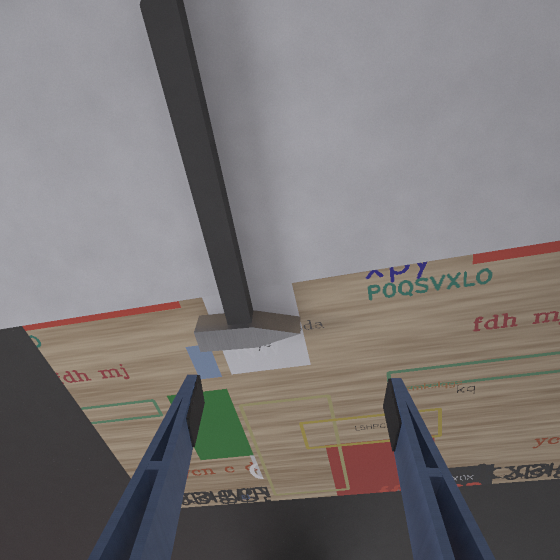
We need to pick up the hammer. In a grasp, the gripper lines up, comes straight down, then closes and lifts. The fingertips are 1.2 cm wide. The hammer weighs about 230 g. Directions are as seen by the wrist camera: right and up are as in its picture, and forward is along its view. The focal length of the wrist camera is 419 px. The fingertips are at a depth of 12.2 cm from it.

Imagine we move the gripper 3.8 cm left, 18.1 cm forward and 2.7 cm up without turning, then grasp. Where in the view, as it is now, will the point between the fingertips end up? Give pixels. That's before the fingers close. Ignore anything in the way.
(233, 287)

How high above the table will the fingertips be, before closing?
0.9 cm

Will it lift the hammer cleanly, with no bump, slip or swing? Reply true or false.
true
